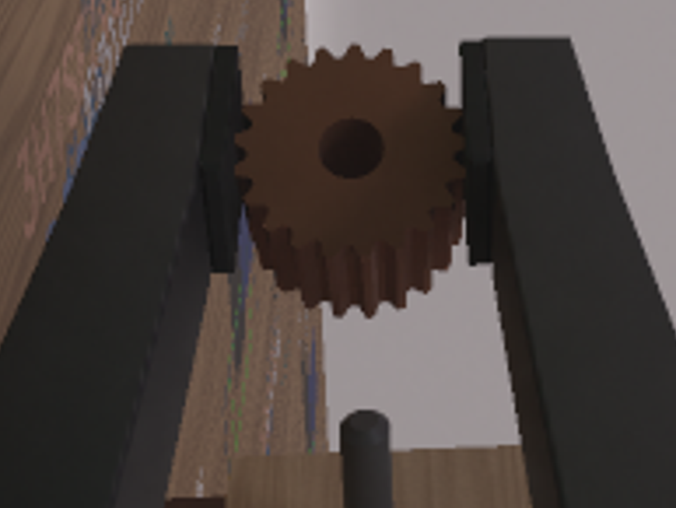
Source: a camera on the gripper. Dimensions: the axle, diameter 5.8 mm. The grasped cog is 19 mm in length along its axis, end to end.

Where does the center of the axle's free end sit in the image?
(364, 420)
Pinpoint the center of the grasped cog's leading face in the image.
(357, 217)
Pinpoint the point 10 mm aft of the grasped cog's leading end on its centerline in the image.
(354, 182)
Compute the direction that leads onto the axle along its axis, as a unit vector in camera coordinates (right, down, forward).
[-0.03, 0.81, 0.59]
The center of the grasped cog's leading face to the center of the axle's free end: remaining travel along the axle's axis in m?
0.021 m
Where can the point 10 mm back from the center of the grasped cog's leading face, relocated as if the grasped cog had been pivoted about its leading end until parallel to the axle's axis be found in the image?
(353, 145)
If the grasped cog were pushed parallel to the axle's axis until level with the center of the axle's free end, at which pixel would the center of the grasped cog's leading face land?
(364, 352)
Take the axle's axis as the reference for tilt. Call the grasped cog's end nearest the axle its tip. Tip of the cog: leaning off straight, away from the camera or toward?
Away
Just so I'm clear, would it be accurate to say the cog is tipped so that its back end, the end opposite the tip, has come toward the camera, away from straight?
Yes
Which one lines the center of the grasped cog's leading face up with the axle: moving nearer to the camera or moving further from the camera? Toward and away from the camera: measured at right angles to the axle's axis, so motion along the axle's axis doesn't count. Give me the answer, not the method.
Nearer
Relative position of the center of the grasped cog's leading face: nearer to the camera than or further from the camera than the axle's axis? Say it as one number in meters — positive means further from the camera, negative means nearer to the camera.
0.011
